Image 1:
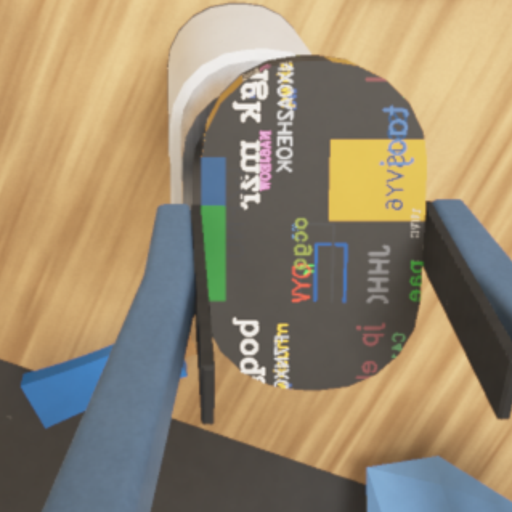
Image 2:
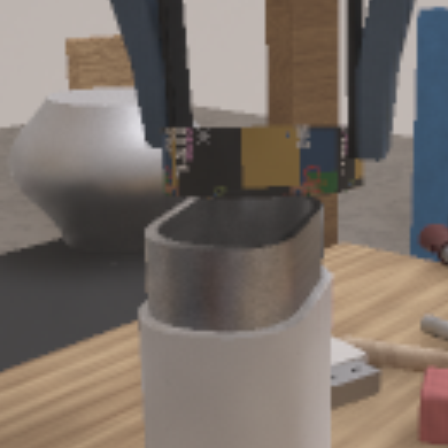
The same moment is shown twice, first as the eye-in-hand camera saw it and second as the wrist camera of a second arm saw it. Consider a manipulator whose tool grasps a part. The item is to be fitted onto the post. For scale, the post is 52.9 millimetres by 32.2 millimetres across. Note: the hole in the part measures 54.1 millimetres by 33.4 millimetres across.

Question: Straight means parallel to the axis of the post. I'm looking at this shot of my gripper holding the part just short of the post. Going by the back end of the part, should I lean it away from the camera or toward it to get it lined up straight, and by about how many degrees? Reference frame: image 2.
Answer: Toward the camera, 10°
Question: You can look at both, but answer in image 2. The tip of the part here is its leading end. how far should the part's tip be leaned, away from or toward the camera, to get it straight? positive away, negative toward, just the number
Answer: +10°
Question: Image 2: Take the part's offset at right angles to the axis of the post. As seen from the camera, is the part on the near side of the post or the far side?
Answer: far
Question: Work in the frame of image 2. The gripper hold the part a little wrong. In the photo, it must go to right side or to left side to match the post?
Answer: Left side
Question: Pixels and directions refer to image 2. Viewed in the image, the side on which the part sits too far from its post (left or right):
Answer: Right
